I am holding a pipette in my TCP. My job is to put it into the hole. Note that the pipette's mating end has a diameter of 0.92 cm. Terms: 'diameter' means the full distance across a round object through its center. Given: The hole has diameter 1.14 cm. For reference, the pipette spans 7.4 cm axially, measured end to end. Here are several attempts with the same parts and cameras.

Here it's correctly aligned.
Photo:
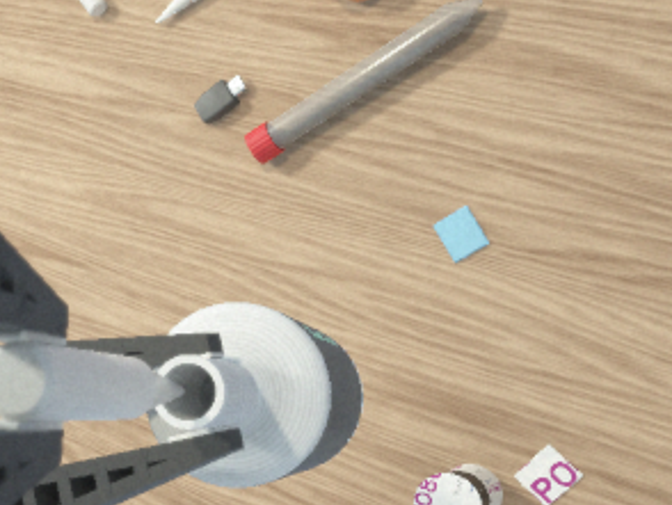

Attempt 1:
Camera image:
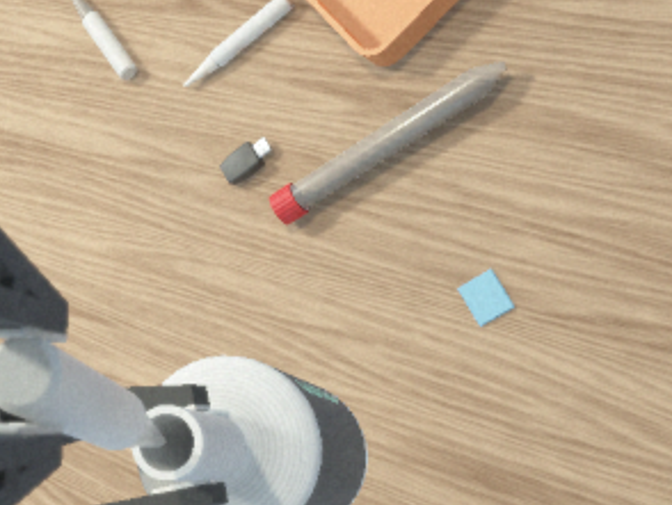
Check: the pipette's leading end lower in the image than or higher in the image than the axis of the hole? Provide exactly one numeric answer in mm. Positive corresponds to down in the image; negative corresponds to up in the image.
-0.1
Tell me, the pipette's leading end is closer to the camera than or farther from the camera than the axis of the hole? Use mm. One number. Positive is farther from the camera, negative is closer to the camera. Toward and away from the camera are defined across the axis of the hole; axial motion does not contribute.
0.0
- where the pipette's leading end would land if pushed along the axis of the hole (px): (166, 442)

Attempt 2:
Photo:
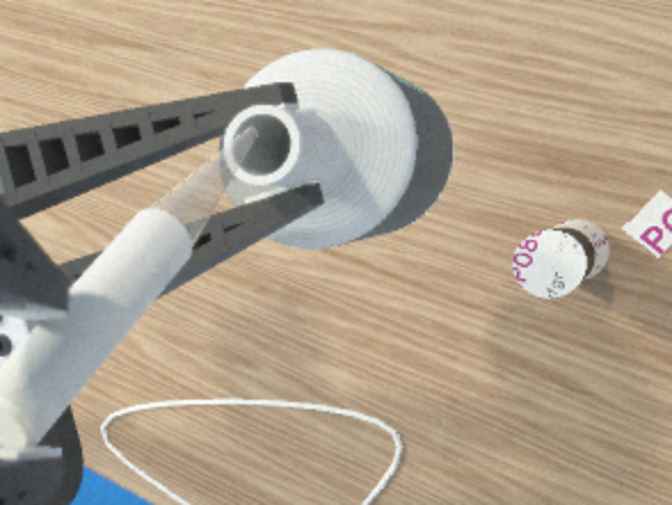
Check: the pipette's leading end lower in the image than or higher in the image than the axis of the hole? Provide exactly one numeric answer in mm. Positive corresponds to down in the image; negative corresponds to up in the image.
-2.1
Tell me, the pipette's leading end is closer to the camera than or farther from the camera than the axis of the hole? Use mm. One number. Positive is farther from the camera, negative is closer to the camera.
-4.2
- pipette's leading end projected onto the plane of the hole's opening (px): (284, 136)

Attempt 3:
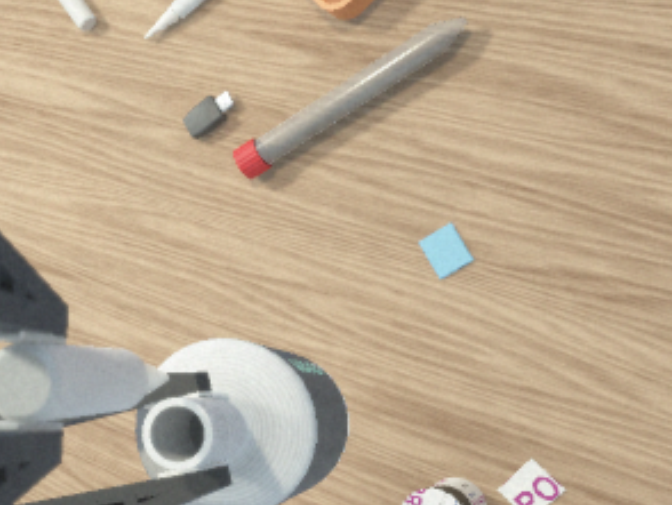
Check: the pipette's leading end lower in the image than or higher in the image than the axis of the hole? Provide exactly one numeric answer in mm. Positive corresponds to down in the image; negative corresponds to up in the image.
-11.0
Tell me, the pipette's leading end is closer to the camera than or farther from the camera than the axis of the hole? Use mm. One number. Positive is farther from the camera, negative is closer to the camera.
-0.4
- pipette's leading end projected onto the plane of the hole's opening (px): (177, 378)

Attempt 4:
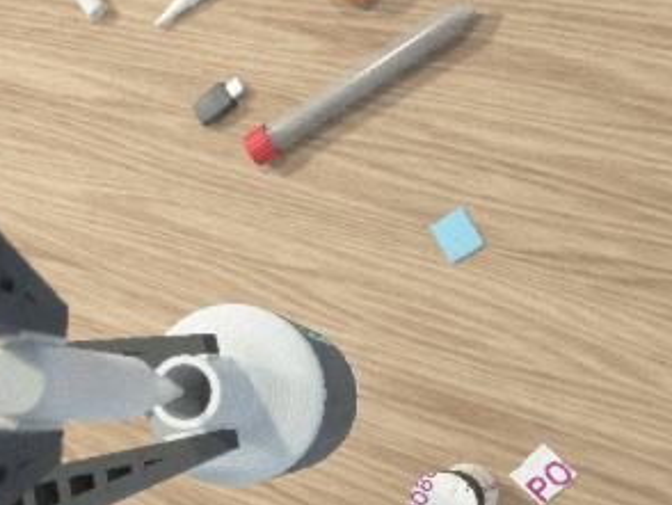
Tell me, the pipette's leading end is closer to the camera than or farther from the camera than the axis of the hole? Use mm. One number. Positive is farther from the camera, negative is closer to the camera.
-1.7
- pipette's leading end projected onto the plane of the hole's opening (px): (192, 392)

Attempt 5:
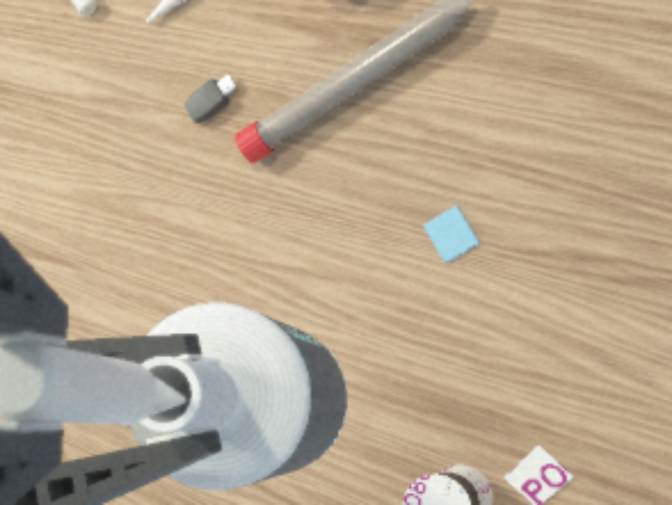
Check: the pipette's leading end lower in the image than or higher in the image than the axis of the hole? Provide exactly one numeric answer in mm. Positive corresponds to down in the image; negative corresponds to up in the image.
0.9
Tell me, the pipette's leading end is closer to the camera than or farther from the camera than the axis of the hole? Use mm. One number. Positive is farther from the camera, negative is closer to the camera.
-4.0
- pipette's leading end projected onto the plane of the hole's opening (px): (183, 399)

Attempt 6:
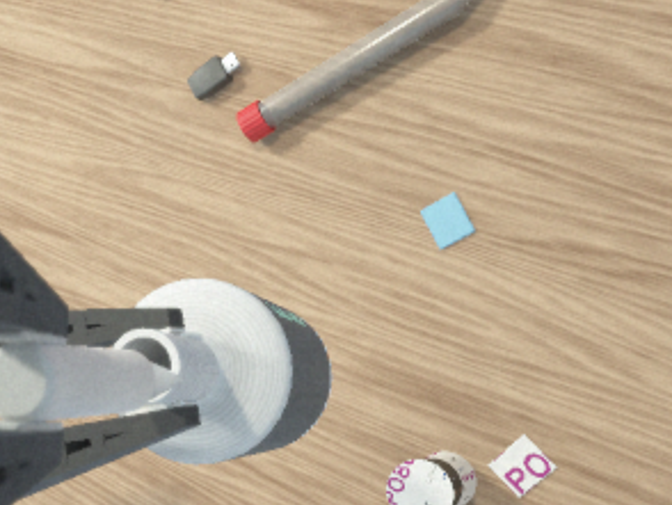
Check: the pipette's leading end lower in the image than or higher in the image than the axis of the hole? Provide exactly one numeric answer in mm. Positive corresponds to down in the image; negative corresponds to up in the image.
2.1
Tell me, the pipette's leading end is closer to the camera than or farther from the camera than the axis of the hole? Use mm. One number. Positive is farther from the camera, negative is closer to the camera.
-7.6
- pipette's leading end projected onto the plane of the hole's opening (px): (179, 380)
